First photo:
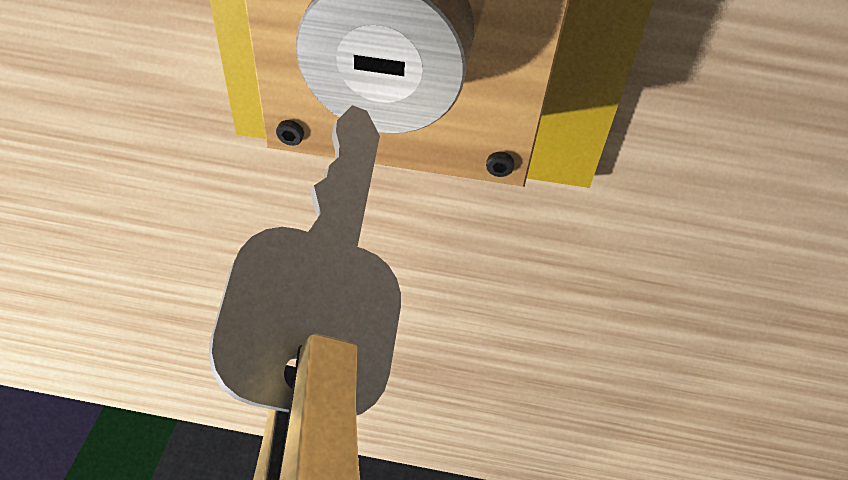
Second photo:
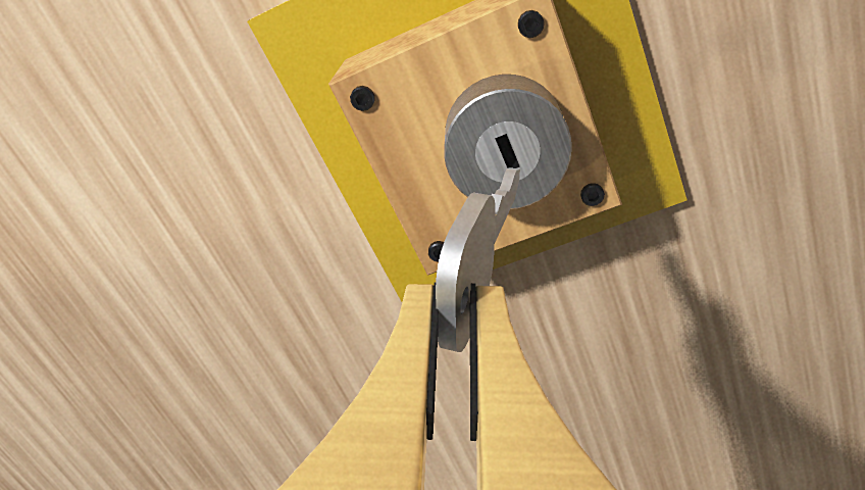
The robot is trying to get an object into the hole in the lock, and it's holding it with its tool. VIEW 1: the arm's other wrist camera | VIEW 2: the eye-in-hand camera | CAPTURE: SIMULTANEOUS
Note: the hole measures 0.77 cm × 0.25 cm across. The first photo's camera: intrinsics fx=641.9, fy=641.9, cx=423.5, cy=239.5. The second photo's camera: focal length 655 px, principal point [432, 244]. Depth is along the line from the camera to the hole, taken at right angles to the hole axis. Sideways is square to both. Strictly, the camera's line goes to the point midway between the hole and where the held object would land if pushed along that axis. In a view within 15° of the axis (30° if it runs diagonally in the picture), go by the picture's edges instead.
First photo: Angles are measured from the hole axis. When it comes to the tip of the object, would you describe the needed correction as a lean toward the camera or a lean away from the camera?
Away
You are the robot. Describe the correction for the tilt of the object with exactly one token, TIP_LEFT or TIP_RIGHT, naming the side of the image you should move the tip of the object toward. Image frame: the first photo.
TIP_RIGHT
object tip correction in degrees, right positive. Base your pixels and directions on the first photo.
7
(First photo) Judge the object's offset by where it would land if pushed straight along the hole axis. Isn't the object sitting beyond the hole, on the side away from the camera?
No
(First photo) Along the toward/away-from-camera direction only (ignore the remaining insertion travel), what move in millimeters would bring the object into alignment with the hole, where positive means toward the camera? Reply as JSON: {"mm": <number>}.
{"mm": -1}
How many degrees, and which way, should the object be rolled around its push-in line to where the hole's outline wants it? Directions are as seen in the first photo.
24° counterclockwise.
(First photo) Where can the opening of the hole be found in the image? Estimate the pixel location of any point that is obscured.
[379, 65]
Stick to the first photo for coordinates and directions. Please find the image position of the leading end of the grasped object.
[357, 111]
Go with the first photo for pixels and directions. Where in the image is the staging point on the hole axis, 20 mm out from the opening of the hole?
[347, 150]
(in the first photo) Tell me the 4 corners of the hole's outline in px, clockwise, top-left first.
[353, 54], [405, 61], [404, 76], [354, 69]
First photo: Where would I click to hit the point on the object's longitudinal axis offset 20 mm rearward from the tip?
[327, 247]
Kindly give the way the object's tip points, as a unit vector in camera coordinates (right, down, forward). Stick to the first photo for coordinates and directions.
[0.14, -0.91, 0.39]
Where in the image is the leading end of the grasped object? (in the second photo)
[514, 173]
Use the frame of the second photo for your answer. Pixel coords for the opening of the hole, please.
[507, 152]
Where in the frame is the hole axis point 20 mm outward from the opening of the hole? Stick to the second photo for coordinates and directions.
[514, 192]
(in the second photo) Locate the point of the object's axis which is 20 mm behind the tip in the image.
[485, 235]
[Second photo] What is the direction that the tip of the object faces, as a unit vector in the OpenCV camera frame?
[0.33, -0.58, 0.74]
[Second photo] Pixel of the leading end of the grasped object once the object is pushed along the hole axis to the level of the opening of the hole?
[510, 149]
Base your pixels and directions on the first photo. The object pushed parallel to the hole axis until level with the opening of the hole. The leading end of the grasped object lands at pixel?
[376, 60]
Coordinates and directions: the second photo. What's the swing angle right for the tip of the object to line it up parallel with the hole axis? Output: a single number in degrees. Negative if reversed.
-19
